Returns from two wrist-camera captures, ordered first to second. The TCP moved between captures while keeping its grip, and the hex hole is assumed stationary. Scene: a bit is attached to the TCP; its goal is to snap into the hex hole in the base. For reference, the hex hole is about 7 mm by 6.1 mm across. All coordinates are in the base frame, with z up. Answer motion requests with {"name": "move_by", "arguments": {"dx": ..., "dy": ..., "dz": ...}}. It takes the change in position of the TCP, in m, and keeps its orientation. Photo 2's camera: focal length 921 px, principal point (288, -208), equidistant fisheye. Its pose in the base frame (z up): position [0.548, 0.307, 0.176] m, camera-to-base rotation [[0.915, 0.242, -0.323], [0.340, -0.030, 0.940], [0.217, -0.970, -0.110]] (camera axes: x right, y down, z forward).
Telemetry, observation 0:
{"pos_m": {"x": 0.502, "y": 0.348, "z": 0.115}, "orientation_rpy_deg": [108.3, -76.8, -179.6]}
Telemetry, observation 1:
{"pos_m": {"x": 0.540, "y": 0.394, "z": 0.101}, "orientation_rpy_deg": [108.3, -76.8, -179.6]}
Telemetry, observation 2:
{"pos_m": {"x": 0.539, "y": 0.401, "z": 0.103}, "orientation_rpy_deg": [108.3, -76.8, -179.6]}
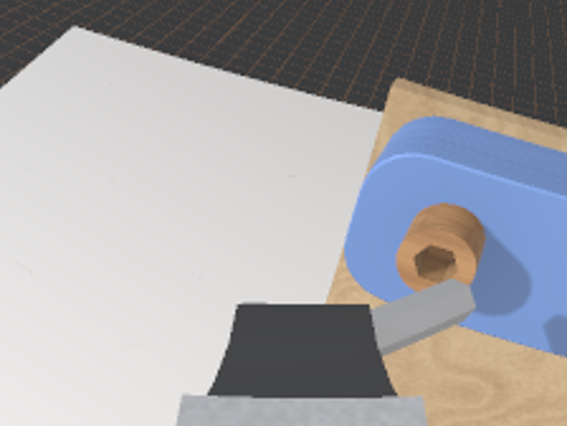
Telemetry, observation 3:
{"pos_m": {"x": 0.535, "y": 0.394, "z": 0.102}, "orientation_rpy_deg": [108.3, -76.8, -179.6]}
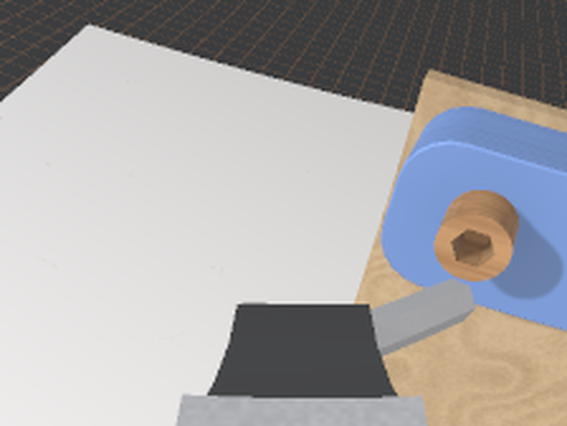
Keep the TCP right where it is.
{"name": "move_by", "arguments": {"dx": 0.000, "dy": 0.000, "dz": 0.000}}
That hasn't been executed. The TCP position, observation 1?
{"x": 0.540, "y": 0.394, "z": 0.101}
